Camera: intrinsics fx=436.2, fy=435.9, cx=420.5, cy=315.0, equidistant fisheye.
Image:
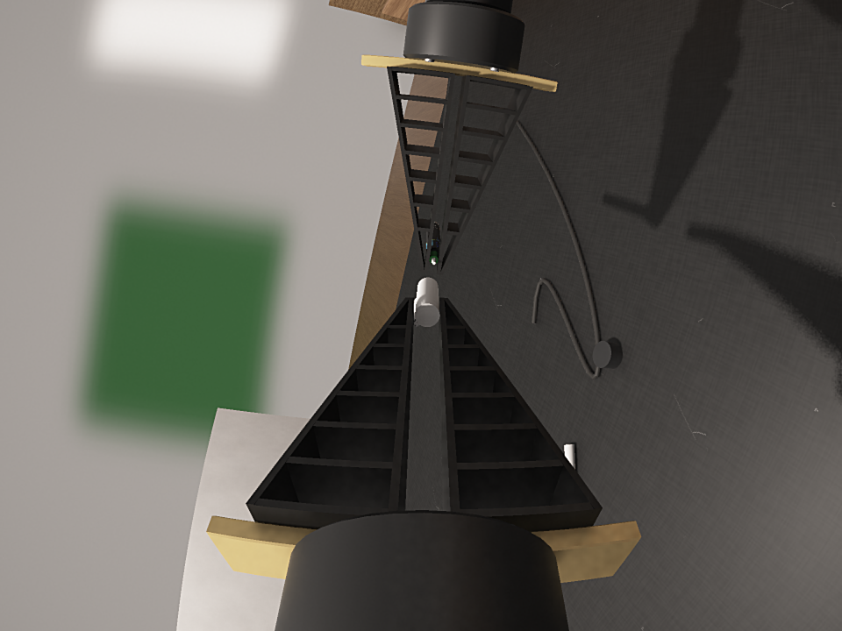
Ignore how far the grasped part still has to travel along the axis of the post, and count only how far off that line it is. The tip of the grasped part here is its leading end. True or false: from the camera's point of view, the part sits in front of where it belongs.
False

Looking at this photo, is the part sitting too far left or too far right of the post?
It's sitting too far left.

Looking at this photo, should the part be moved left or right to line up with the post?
It should be moved right.

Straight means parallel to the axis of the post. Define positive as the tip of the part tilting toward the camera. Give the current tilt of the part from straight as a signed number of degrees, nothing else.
-6

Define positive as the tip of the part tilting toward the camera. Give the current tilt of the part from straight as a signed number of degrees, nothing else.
-6
